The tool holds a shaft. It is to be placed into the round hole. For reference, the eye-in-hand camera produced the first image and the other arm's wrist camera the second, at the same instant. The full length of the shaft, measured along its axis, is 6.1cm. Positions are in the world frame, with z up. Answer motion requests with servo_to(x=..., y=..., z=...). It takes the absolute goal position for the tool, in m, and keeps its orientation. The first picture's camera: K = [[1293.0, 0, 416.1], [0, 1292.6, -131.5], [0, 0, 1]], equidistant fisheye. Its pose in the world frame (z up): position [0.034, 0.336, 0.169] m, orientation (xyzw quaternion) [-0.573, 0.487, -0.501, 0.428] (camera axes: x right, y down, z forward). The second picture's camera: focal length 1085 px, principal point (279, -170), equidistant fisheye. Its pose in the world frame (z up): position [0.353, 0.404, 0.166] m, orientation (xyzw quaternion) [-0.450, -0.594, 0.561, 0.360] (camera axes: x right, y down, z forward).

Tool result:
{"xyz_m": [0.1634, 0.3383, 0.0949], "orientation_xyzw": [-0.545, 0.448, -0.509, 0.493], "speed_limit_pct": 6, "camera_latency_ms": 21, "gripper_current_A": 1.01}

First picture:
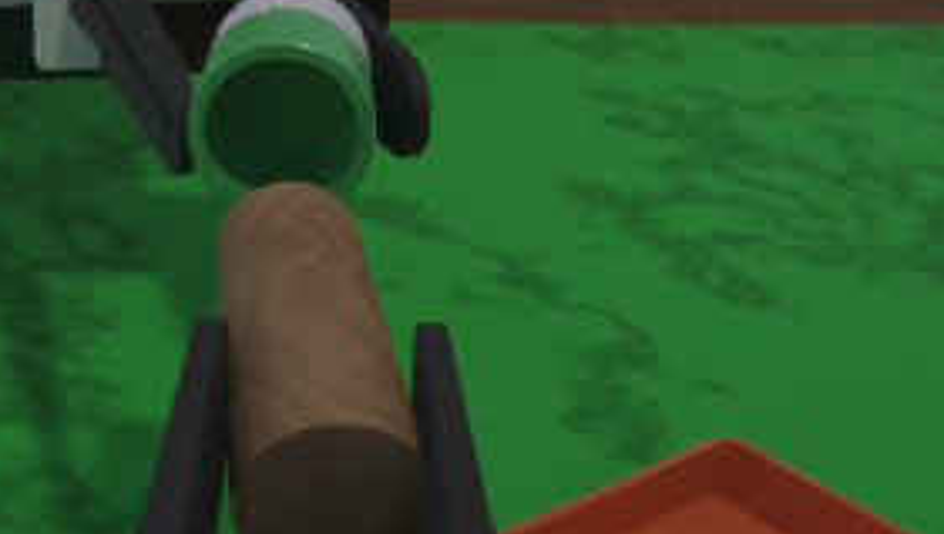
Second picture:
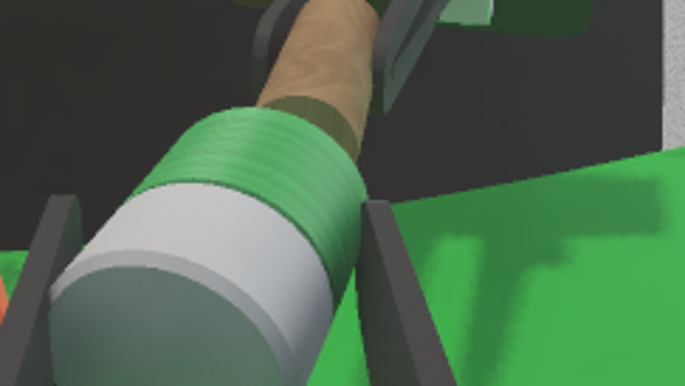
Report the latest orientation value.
[-0.545, 0.448, -0.509, 0.493]
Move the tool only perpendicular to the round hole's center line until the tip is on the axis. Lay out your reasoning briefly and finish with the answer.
Now at [0.1634, 0.3383, 0.0949]
Move by [-0.0002, 0.0030, 0.0056]
x: 0.1634 - 0.0002 = 0.1632
y: 0.3383 + 0.0030 = 0.3413
z: 0.0949 + 0.0056 = 0.1005
Answer: servo_to(x=0.1632, y=0.3413, z=0.1005)
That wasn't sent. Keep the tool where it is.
servo_to(x=0.1634, y=0.3383, z=0.0949)
